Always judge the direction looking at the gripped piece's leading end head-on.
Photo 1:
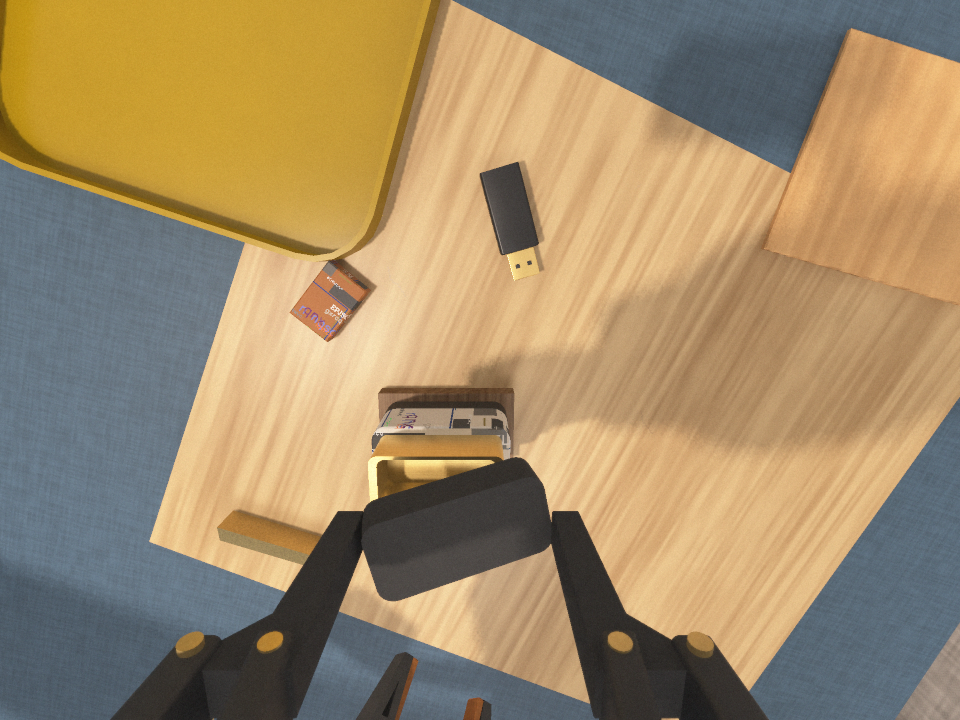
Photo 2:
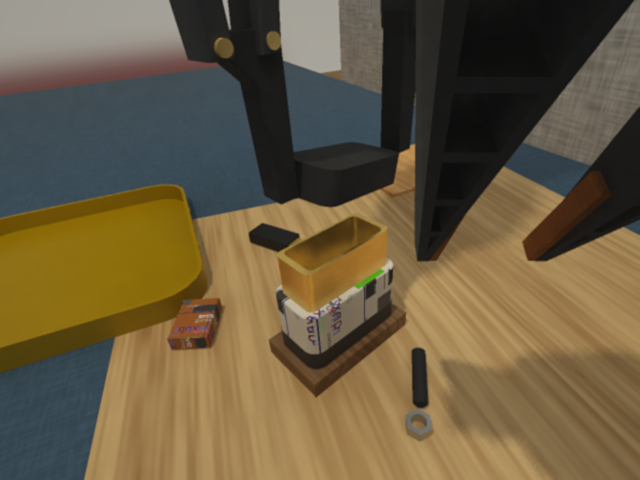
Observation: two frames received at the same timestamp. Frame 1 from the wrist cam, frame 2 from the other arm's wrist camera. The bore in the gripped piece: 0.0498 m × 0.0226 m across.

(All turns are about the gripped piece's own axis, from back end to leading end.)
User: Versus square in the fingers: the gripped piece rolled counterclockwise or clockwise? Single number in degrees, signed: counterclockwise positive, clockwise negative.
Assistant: -12
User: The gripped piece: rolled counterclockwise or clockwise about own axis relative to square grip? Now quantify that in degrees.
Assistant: 12° clockwise
